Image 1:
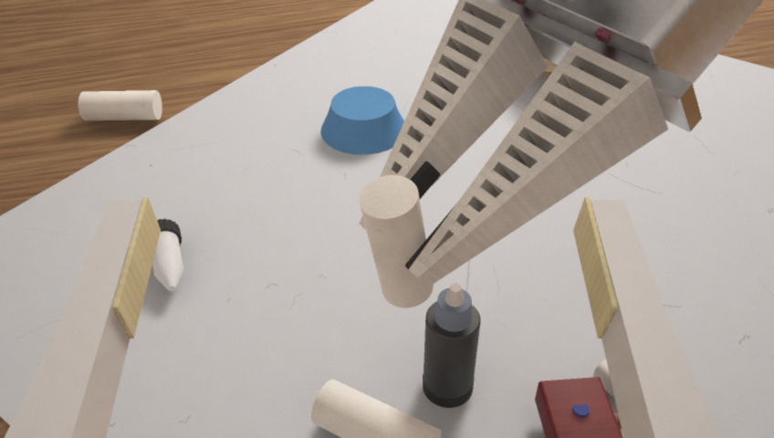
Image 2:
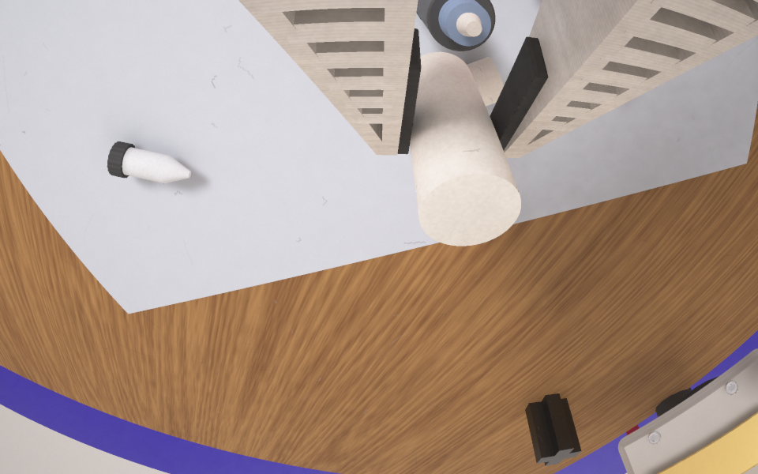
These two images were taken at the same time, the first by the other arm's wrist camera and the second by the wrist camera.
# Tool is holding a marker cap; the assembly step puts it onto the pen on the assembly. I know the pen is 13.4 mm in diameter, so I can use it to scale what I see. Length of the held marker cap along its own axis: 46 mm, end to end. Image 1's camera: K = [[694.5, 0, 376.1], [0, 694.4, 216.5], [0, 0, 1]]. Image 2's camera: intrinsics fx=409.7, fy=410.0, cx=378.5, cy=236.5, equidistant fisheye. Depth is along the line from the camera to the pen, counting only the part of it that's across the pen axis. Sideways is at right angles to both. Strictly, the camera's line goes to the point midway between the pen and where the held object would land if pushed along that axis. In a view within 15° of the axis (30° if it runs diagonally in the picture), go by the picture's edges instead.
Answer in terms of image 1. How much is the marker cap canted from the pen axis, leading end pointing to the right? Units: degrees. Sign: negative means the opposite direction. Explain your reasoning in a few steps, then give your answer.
Leading end at (407, 286)
30 mm back along its center line: (395, 230)
If it were straight, that would be at (408, 222)
The difference has a component of 12.1 px to the left
At about 3.16 px/mm, that's 12.1 / 3.16 = 3.8 mm
Its rear end leans asin(3.8 / 30) = 7° that way, so its leading end points to the right
Answer: 7
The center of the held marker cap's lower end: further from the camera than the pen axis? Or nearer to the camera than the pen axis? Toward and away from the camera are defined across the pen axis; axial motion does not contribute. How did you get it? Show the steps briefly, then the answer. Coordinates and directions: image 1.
Image 1: leading end at (407, 286), pen at (455, 287)
Image 2: leading end at (437, 82), pen at (474, 28)
Let g be the gap along the axis, d the offset away from image 1's camera, and s the offset to the right in image 1
s ≈ -16.6 mm
In image 1 it looks -1.3 mm out along the axis: 0.69 g + 0.73 d + 0.04 s = -1.3
In image 2 it looks 2.0 mm out along the axis: 0.28 g - 0.96 d + 0.08 s = 2.0
Solving: g = 2.1 mm, d = -2.9 mm
Answer: nearer
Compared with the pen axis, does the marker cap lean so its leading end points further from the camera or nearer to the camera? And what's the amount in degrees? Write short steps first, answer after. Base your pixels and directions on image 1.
Leading end at (407, 286)
30 mm back along its center line: (395, 230)
If it were straight, that would be at (408, 222)
The difference has a component of 8.0 px nearer to the camera
At about 2.11 px/mm, that's 8.0 / 2.11 = 3.8 mm
Its rear end leans asin(3.8 / 30) = 7° that way, so its leading end points further from the camera
Answer: further, 7 deg
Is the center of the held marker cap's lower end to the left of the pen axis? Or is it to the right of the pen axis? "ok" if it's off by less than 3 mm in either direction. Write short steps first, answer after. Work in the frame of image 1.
Leading end at (407, 286), pen at (455, 287)
Gap along the axis ≈ 2.0 mm
Pushed straight on, it lands at (407, 290)
Its miss has a component of 47.7 px to the left
Scale that way ≈ 2.88 px/mm
Offset = 47.7 / 2.88 = 16.6 mm
Answer: left
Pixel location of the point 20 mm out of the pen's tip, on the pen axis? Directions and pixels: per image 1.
(458, 246)
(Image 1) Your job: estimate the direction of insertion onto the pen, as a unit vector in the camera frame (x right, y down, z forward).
[0.02, 0.75, 0.66]
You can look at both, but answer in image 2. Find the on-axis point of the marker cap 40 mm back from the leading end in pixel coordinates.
(465, 190)
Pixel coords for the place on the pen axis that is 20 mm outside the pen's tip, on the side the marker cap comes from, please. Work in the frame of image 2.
(495, 47)
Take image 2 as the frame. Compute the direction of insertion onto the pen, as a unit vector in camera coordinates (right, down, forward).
[-0.01, -0.64, 0.77]
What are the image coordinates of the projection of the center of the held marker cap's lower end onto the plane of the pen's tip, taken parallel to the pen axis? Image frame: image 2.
(436, 80)
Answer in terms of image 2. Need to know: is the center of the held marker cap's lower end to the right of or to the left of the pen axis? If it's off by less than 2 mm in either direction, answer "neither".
left
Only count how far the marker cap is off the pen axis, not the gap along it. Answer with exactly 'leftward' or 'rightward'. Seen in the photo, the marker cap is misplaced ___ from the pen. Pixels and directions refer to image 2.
leftward
